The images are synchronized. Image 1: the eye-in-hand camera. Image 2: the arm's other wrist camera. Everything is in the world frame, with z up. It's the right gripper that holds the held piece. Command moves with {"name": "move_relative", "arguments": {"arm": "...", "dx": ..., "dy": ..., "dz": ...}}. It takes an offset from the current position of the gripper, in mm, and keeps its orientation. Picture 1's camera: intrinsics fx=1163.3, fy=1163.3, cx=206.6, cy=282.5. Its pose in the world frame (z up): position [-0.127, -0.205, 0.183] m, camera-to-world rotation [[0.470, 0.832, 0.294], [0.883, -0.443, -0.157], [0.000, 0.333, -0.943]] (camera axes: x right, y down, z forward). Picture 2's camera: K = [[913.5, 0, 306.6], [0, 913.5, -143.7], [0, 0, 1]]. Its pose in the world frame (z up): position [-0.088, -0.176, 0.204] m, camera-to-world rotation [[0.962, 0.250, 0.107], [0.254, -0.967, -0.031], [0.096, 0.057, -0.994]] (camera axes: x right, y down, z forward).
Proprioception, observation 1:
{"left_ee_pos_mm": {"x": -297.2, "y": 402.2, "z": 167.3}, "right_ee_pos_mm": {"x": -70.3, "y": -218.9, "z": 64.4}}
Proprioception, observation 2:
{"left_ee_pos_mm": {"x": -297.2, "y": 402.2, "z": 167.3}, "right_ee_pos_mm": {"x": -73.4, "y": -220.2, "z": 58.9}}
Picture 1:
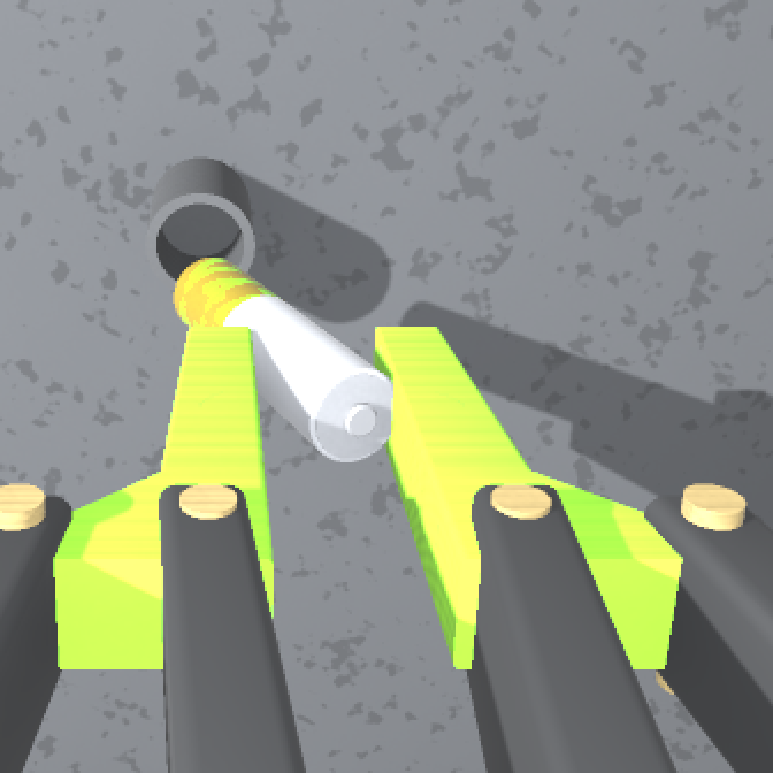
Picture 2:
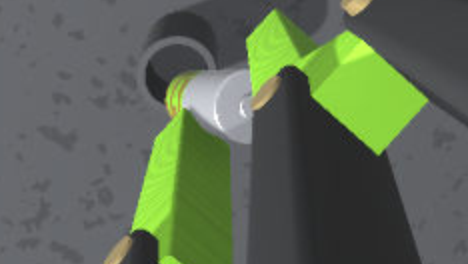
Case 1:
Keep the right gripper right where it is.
{"name": "move_relative", "arguments": {"arm": "right", "dx": 0.0, "dy": 0.0, "dz": 0.0}}
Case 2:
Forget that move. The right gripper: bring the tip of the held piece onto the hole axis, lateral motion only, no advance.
{"name": "move_relative", "arguments": {"arm": "right", "dx": -3.7, "dy": 0.6, "dz": 0.0}}
